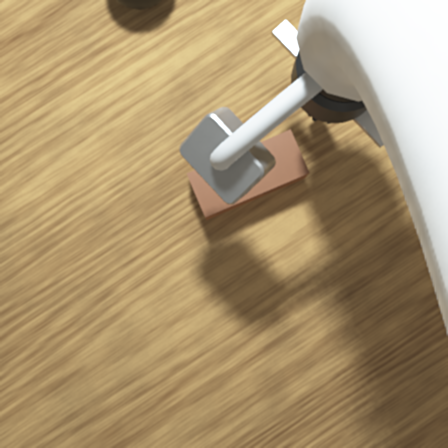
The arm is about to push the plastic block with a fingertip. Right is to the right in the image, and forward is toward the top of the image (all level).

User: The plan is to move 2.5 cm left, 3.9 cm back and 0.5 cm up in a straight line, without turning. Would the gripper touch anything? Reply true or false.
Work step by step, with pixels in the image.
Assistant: Path of the gripper's tip: [315, 113] to [286, 158]
Height above the table: 1.4 cm to 2.0 cm
After 2.5 cm, a finger hits the plastic block at [293, 136].
Answer: true
